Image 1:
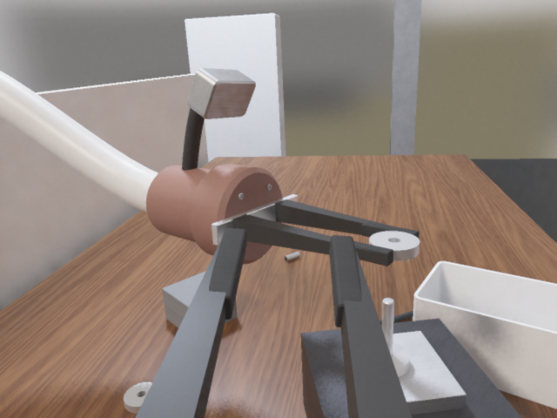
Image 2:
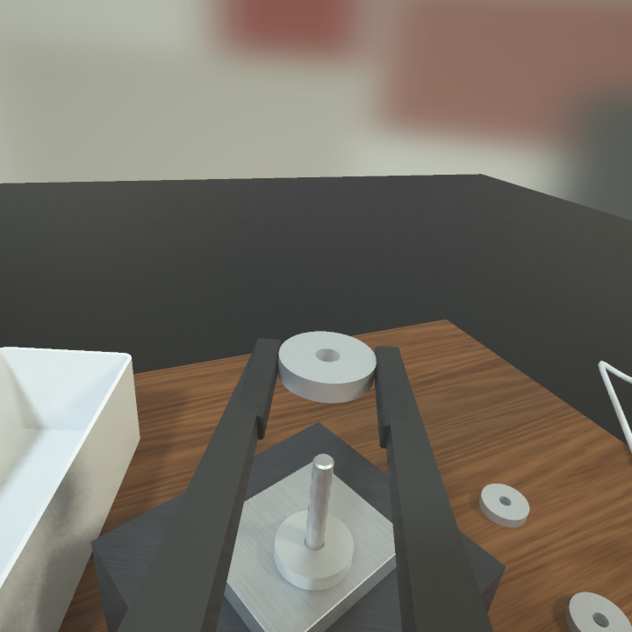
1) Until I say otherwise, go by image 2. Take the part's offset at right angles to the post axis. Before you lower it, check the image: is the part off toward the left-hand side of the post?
Yes
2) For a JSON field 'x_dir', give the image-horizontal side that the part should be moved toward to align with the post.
right
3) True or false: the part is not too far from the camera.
False
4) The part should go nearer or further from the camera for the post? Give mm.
Nearer, 1.2 mm.
